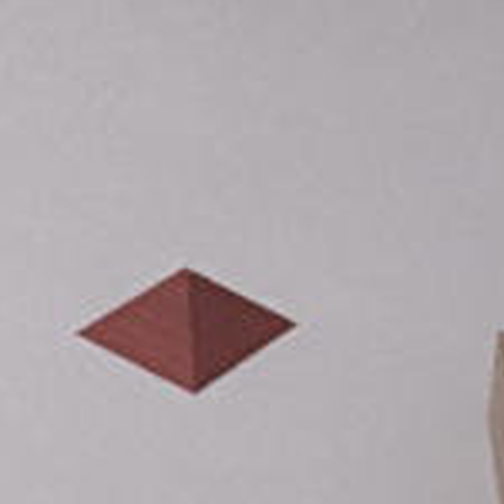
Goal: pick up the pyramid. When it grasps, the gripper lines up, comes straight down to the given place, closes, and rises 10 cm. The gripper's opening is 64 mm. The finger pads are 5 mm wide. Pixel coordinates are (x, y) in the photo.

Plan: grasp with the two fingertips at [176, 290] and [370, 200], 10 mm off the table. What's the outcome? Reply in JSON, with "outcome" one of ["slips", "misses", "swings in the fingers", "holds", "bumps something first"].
{"outcome": "bumps something first"}
